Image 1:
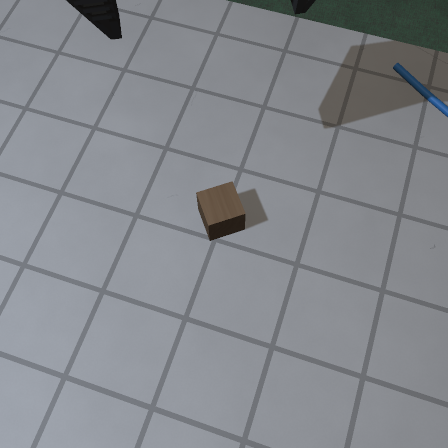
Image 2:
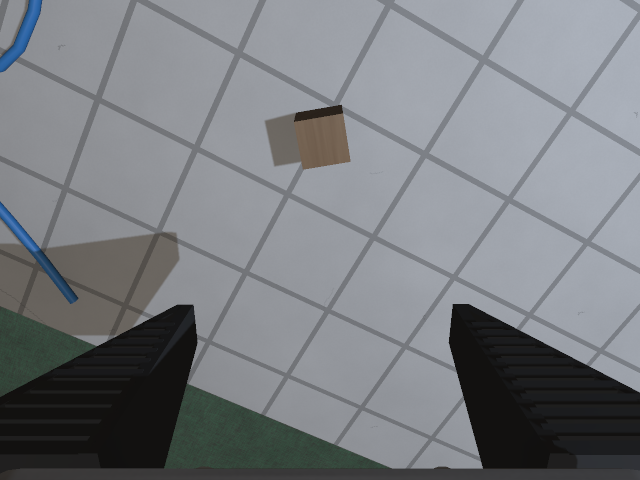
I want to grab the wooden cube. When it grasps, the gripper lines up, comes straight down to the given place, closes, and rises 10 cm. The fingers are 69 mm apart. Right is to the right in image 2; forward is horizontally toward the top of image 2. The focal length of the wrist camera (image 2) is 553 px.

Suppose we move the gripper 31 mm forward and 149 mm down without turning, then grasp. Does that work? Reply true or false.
true

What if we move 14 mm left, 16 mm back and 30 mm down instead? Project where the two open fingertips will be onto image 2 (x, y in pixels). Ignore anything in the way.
(177, 317) and (385, 317)

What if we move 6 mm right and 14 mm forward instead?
(212, 278) and (477, 277)

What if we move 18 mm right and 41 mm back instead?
(268, 440) and (498, 441)

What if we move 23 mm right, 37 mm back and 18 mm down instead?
(288, 390) and (499, 390)

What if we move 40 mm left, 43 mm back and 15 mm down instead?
(94, 410) and (306, 410)

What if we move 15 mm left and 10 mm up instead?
(129, 345) and (401, 345)

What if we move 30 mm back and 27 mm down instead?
(220, 358) and (425, 358)

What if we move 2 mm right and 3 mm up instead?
(200, 330) and (460, 330)
